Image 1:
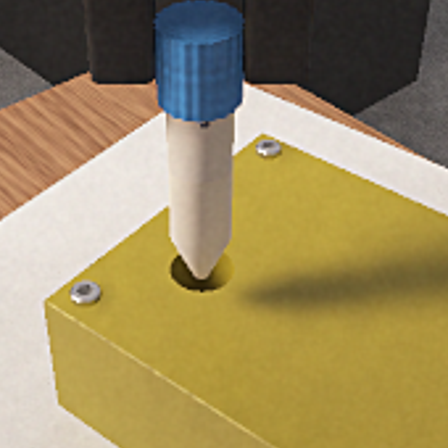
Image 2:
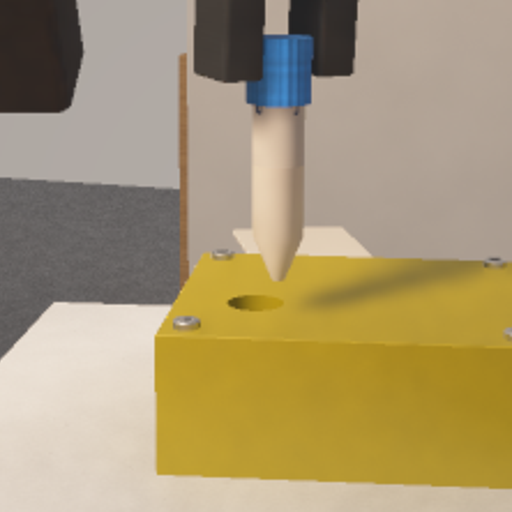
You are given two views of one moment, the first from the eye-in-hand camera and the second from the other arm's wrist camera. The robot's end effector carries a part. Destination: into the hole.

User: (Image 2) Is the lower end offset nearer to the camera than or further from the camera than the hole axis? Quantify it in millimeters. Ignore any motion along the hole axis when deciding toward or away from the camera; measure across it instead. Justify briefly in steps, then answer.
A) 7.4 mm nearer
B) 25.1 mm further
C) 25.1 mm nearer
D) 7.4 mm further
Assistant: Image 2: lower end at [278, 279], hole at [255, 302]
Image 1: lower end at [201, 273], hole at [202, 269]
Let g be the gap along the axis, d the offset away from image 2's camera, and s the offset to the right in image 2
s ≈ 4.7 mm
In image 2 it looks 4.8 mm out along the axis: 0.96 g + 0.28 d = 4.8
In image 1 it looks -0.1 mm across the axis (right is positive): 0.55 d + 0.84 s = -0.1
Solving: g = 7.1 mm, d = -7.4 mm
Answer: A
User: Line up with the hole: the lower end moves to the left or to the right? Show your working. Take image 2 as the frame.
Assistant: Lower end at [278, 279], hole at [255, 302]
Gap along the axis ≈ 7.2 mm
Pushed straight in, it lands at [277, 313]
Its miss has a component of 22.4 px to the right
Scale that way ≈ 4.73 px/mm
Offset = 22.4 / 4.73 = 4.7 mm
Answer: Left
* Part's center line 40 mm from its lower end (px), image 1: [199, 79]
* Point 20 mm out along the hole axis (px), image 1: [202, 185]
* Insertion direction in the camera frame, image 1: [0.00, 0.78, 0.63]
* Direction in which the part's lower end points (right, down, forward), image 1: [0.01, 0.78, 0.63]
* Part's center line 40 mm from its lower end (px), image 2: [278, 86]
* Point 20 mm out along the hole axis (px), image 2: [256, 211]
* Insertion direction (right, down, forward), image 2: [-0.02, 0.97, 0.25]
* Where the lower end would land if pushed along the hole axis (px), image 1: [201, 302]
